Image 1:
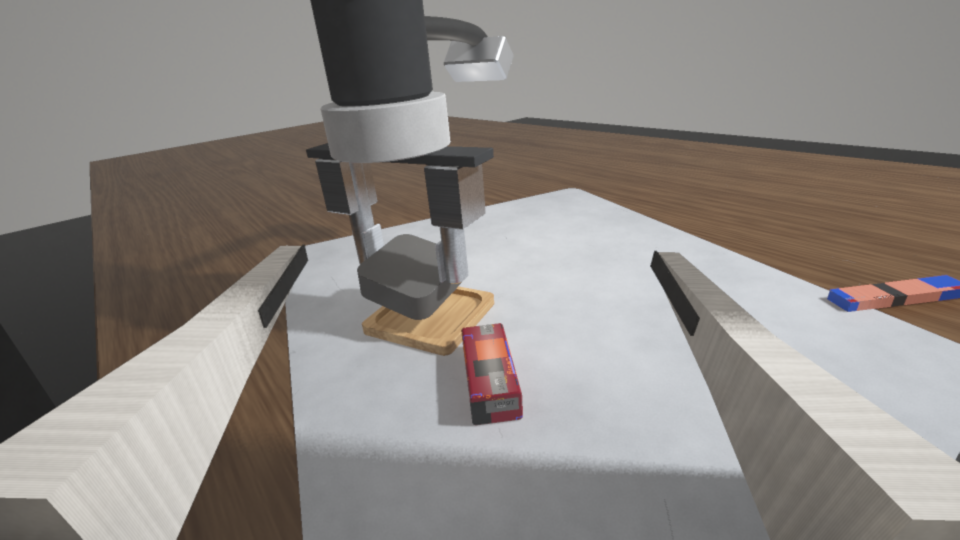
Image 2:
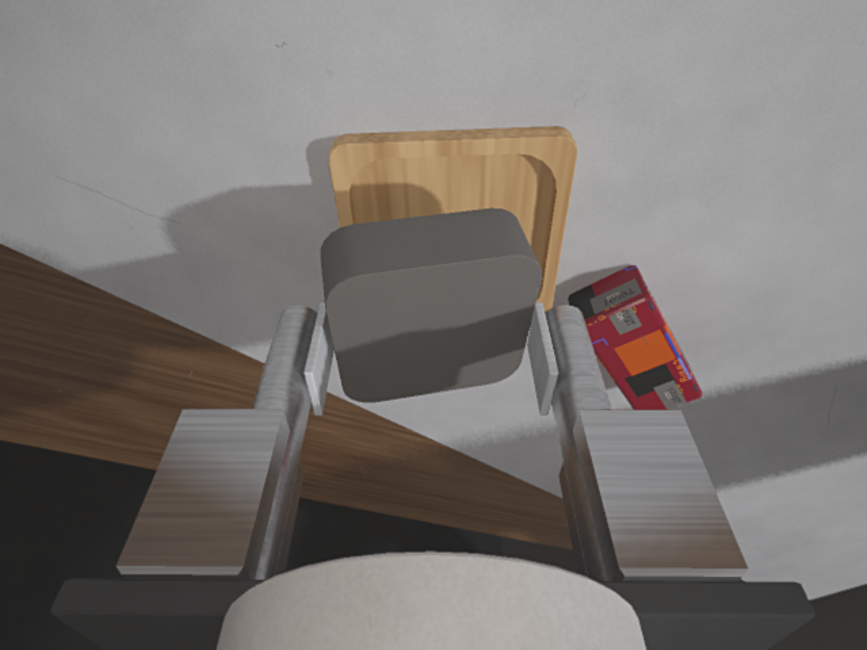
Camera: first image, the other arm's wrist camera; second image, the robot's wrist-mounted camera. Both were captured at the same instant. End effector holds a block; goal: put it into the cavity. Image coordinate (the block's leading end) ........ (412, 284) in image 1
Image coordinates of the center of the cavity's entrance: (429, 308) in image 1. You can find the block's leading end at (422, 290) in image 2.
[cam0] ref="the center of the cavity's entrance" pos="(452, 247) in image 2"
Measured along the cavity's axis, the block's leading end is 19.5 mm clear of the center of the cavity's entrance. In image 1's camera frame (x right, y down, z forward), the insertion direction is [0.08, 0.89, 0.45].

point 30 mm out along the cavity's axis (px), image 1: (424, 272)
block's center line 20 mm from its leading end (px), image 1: (411, 263)
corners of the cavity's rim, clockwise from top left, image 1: (367, 322), (417, 281), (488, 294), (444, 342)
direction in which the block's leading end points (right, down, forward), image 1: [-0.03, 0.78, 0.62]
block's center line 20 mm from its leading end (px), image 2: (435, 338)
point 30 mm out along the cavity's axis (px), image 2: (455, 304)
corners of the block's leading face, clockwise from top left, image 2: (314, 228), (525, 203), (501, 335), (340, 359)
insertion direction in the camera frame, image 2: [0.01, -0.69, 0.72]
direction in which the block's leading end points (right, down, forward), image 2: [-0.19, -0.76, 0.62]
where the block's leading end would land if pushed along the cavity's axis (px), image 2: (423, 254)
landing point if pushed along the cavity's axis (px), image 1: (416, 307)

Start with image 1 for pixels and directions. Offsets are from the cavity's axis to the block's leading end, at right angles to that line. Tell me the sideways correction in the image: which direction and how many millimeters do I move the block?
Right, 9.6 mm

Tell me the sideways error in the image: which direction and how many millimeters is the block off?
Left, 9.6 mm

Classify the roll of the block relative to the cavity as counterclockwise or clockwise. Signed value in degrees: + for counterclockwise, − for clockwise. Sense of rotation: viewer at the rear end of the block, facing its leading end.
-1.9

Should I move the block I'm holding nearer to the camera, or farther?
I should move it nearer.

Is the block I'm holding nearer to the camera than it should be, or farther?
It's farther than it should be.

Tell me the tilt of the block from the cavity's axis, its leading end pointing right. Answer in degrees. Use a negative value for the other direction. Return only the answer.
-4.3

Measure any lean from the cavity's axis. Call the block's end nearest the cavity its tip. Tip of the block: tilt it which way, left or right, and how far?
4.3° to the right

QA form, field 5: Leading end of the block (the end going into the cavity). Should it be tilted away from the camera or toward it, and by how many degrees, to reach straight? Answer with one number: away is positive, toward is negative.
-12.5°

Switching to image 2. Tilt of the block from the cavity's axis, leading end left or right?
left

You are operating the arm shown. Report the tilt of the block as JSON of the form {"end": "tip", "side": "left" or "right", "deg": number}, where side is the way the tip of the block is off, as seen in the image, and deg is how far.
{"end": "tip", "side": "left", "deg": 11.1}
